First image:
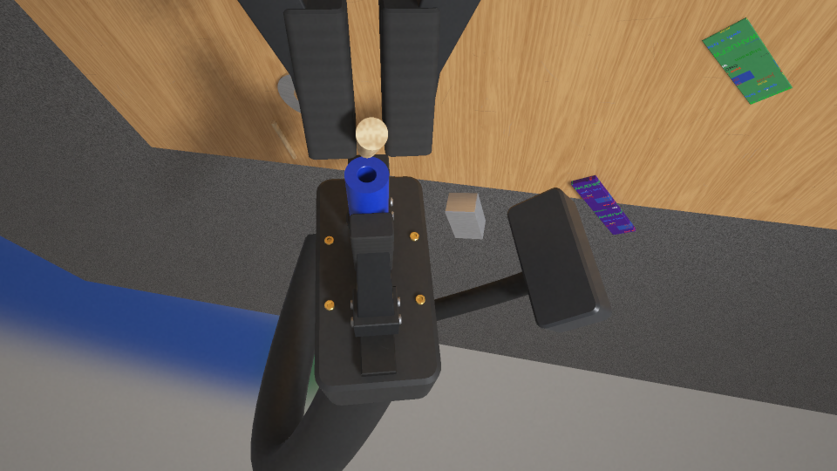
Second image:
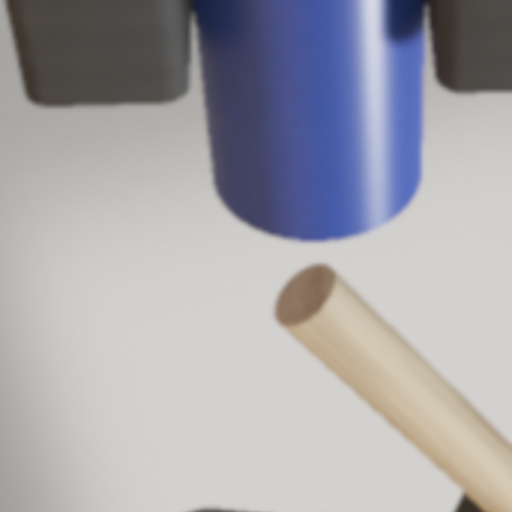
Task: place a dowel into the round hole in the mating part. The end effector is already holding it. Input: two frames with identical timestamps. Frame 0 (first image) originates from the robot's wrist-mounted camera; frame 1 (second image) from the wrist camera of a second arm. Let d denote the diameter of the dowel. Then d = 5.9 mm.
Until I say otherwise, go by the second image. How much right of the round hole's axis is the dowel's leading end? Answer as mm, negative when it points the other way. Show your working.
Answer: Tip at (304, 294), round hole at (317, 169)
Gap along the axis ≈ 12.1 mm
Pushed straight in, it lands at (297, 174)
Its miss has a component of 20.5 px left
Scale that way ≈ 14.17 px/mm
Offset = 20.5 / 14.17 = 1.4 mm
Answer: -1.4
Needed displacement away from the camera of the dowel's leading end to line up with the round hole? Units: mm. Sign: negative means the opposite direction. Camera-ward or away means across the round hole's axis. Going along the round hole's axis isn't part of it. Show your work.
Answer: The second image: tip at (304, 294), round hole at (317, 169)
The first image: tip at (366, 148), round hole at (366, 174)
Let g be the gap along the axis, d the offset away from the second image's camera, and s the offset to the right in the second image
s ≈ -1.4 mm
In the second image it looks 9.4 mm out along the axis: 0.75 g - 0.66 d - 0.01 s = 9.4
In the first image it looks 0.5 mm across the axis (right is positive): -1.0 d - 0.02 s = 0.5
Solving: g = 12.1 mm, d = -0.5 mm
Answer: 0.5
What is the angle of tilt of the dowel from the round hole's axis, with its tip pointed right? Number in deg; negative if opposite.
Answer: -35
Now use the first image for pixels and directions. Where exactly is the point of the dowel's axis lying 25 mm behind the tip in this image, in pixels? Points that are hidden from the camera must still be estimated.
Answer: (368, 144)
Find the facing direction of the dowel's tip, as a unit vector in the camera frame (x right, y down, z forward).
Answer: [-0.12, -0.14, 0.98]
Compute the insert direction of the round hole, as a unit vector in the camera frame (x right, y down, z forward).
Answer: [-0.07, 0.45, 0.89]
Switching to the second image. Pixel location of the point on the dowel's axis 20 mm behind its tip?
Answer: (447, 429)
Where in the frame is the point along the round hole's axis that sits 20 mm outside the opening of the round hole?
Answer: (326, 359)
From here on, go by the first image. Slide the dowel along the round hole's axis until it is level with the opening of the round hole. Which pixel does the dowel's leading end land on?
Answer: (367, 170)
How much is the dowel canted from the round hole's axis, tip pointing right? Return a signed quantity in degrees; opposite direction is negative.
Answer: -1
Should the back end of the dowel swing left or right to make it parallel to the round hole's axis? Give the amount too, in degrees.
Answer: 1° left
